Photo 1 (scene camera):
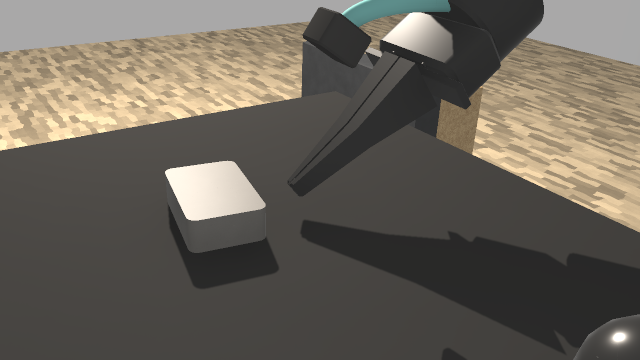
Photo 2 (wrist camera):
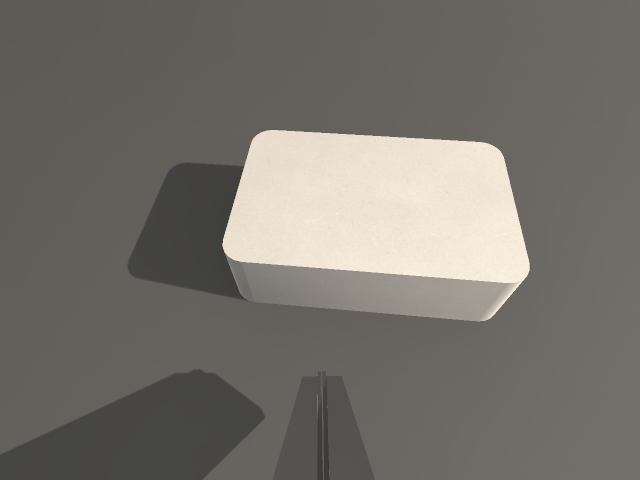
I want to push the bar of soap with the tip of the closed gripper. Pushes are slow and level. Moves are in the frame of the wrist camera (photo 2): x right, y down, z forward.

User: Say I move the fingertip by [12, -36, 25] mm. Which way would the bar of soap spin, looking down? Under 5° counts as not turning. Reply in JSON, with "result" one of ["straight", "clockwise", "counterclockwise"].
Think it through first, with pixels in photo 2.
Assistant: The push goes from [322, 395] to [363, 238].
In photo 2, it goes mostly up.
The center of mass is at [370, 220]. Projected to the push's height, it's at [371, 210].
The push's line passes through the center of mass.
Pushing up, through the center of mass, slides it with almost no turn.
Answer: {"result": "straight"}
